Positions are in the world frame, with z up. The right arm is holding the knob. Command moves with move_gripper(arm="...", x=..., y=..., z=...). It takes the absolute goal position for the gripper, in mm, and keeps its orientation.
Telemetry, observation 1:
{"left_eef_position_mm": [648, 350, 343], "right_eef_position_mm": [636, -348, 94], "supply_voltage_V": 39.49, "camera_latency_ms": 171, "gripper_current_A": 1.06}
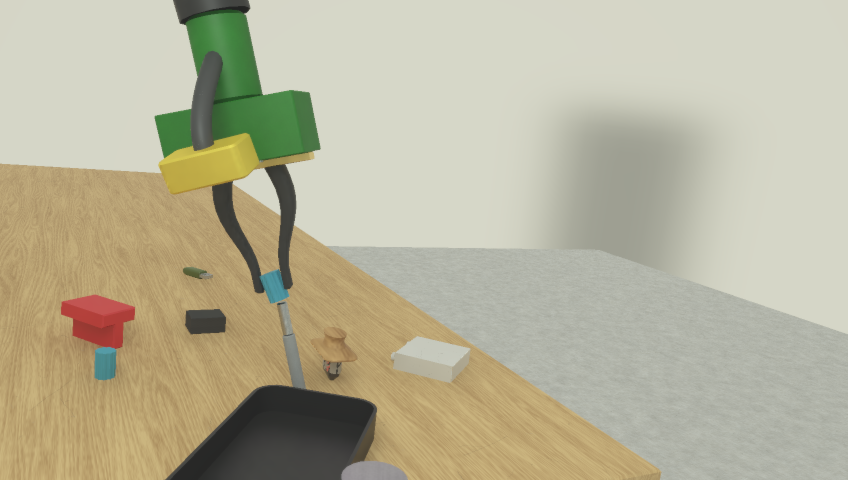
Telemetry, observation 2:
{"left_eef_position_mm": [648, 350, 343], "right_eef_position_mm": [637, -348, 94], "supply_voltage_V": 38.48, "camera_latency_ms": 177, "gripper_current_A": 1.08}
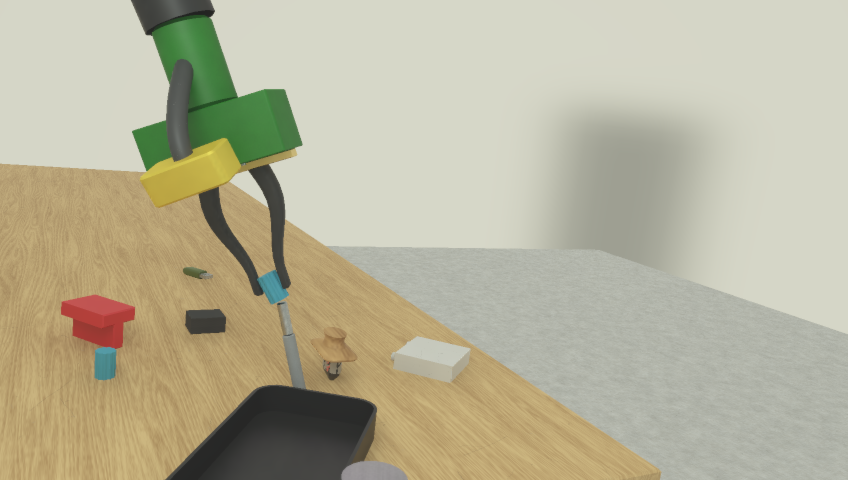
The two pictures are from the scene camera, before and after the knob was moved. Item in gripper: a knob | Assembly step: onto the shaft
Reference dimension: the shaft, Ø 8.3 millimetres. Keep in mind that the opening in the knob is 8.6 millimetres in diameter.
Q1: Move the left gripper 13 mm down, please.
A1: move_gripper(arm="left", x=648, y=350, z=330)
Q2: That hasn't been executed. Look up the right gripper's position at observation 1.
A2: [636, -348, 94]
